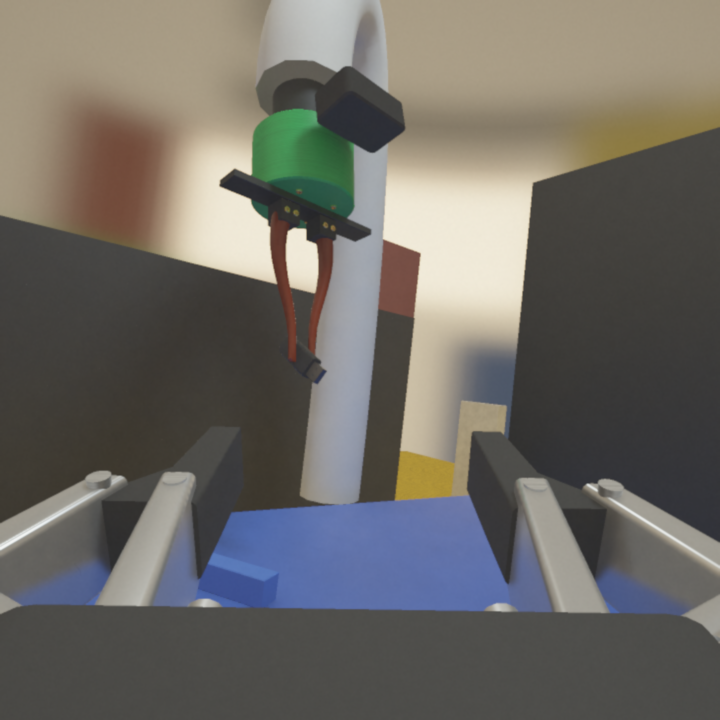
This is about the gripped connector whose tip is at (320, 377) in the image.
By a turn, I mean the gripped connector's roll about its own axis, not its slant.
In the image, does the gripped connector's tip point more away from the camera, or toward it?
toward
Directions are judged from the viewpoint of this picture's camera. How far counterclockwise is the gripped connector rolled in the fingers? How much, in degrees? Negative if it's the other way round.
-15
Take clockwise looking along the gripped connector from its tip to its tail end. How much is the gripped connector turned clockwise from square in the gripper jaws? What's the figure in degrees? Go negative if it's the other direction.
+15
